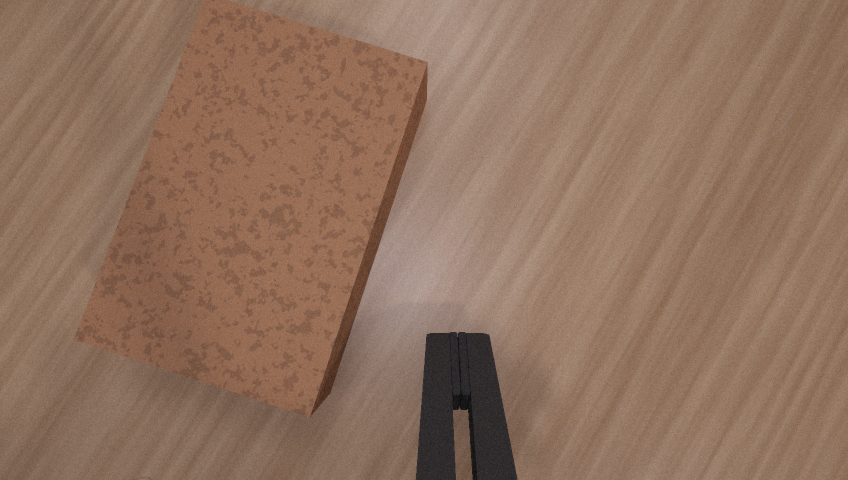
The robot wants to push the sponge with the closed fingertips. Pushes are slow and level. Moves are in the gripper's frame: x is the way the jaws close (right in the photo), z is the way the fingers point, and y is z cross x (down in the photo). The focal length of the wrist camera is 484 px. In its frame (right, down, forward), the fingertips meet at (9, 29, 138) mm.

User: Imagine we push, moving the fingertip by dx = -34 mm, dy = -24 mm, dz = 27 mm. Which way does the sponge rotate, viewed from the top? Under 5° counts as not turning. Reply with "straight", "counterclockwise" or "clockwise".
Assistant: counterclockwise
